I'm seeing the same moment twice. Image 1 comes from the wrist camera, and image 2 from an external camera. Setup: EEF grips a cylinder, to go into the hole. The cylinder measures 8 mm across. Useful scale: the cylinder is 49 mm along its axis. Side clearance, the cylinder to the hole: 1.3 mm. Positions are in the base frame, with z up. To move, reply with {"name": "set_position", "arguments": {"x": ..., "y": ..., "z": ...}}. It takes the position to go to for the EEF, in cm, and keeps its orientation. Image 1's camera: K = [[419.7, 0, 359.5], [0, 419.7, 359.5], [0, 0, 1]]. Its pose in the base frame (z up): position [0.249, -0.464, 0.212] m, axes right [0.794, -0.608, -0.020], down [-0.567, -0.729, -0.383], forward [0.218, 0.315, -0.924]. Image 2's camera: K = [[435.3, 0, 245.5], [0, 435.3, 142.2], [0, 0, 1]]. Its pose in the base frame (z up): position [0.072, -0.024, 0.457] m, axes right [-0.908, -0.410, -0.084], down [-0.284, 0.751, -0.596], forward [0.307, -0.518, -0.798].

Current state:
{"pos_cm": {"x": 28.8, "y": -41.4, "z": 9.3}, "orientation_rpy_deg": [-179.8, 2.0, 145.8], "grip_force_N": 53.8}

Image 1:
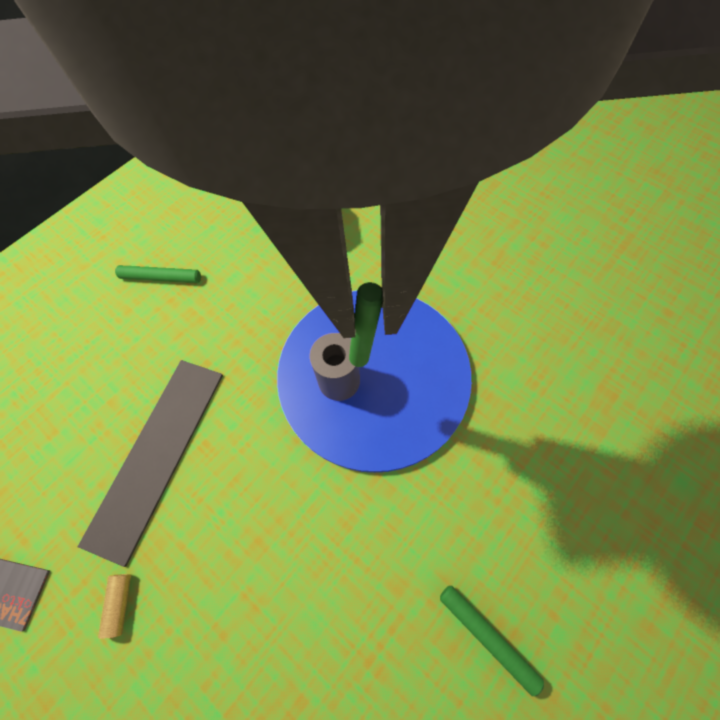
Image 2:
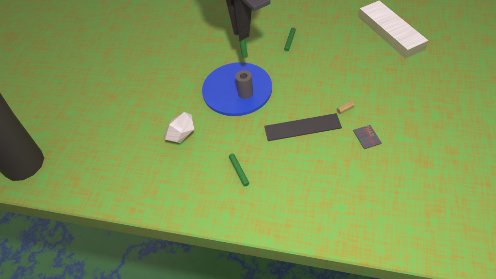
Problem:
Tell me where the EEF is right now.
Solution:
{"x": 28.8, "y": -41.4, "z": 9.3}

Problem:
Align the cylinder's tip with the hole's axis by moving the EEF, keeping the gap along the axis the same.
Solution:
{"name": "set_position", "arguments": {"x": 28.5, "y": -39.9, "z": 9.3}}
